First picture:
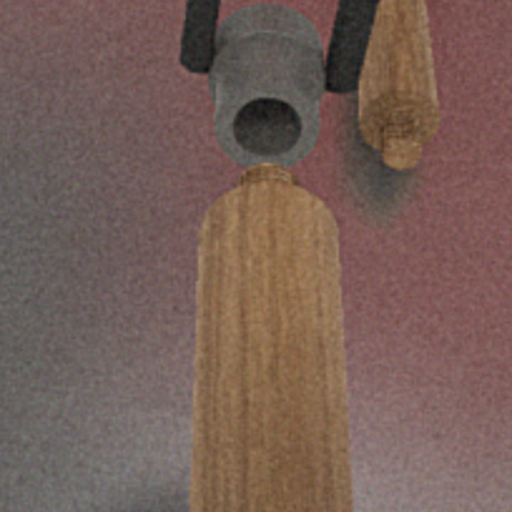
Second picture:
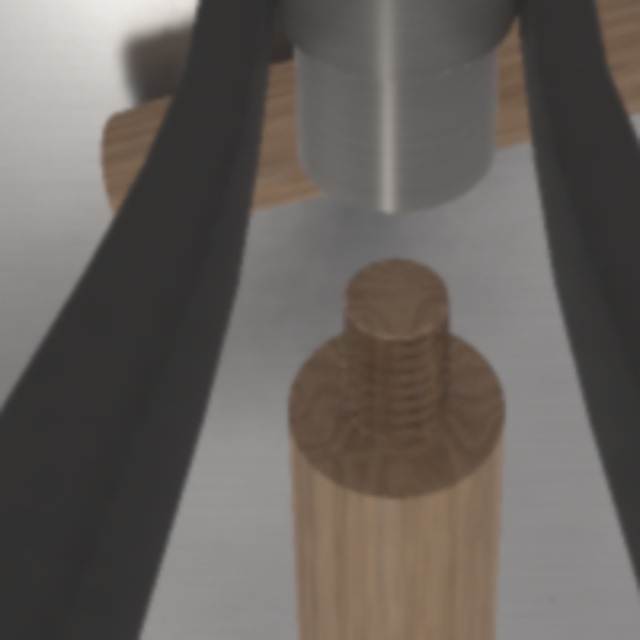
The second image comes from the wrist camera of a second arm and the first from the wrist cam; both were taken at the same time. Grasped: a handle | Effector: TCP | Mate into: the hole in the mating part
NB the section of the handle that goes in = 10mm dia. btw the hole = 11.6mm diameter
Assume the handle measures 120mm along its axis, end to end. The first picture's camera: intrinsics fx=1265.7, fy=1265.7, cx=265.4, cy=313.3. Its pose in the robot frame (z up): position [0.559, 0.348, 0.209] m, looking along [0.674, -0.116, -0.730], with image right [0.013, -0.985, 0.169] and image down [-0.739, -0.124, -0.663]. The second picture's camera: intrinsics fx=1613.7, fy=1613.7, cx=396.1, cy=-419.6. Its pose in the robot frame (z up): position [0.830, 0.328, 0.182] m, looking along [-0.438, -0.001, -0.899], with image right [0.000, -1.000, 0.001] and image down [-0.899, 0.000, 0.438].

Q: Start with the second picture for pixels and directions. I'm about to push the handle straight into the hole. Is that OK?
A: Yes. It's lined up and straight, so push it straight in.
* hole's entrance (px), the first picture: (267, 127)
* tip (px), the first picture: (267, 186)
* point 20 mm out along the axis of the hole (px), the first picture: (268, 199)
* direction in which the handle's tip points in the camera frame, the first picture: [-0.01, -0.66, 0.75]
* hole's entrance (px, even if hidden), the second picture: (396, 142)
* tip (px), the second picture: (396, 294)
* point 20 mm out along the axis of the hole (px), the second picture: (396, 321)
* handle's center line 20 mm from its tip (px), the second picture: (396, 460)
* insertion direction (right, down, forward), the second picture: [0.00, -0.94, -0.34]
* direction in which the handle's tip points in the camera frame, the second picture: [0.00, -0.94, -0.34]
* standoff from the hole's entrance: 17 mm
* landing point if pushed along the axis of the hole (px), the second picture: (396, 142)
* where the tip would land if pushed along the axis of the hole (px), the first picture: (267, 127)
